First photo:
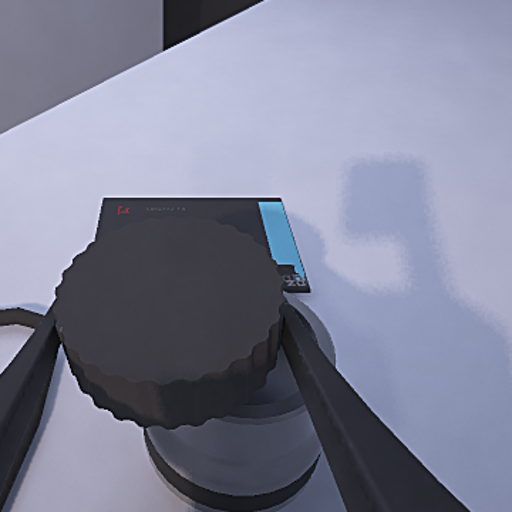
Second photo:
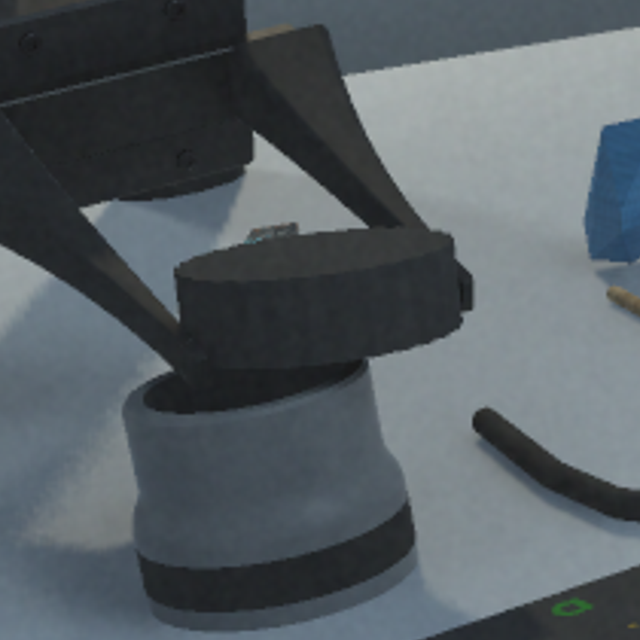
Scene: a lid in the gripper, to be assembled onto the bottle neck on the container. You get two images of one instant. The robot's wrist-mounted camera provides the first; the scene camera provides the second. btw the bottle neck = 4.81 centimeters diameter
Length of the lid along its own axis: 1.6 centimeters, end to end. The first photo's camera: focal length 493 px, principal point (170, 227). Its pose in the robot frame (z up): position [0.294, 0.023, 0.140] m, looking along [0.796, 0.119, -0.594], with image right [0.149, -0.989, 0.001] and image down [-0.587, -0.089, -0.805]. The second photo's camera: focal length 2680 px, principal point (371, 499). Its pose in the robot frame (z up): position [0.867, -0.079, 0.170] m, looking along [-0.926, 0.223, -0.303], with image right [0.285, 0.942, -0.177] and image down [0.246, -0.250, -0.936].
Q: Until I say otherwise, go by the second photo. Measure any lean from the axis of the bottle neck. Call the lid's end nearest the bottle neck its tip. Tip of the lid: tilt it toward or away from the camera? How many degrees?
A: Away, 3°

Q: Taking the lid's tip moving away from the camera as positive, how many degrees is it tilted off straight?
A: -3°

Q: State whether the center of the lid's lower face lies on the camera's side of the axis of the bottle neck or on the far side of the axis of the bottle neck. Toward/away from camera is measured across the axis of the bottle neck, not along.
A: Far side

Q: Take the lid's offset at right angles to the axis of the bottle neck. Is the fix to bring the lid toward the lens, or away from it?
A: Toward the lens, 6.7 mm.

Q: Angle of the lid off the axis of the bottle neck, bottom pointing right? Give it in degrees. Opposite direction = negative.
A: -4

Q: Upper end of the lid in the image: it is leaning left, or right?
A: right
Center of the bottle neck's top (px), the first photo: (241, 338)
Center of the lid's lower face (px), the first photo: (173, 330)
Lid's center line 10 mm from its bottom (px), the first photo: (169, 303)
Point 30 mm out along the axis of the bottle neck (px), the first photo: (252, 249)
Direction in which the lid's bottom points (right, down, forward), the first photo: [0.08, 0.78, 0.62]
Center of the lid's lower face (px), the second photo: (323, 337)
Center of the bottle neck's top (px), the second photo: (243, 380)
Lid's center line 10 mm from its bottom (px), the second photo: (317, 286)
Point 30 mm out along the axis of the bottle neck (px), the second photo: (213, 227)
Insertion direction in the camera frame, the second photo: [0.18, 0.94, 0.30]
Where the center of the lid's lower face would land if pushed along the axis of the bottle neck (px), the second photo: (326, 355)
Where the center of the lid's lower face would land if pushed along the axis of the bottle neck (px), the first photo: (173, 339)

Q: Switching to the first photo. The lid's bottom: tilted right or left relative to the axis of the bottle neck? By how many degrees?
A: 5° right

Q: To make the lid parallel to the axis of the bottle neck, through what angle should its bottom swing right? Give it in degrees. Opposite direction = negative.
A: -5
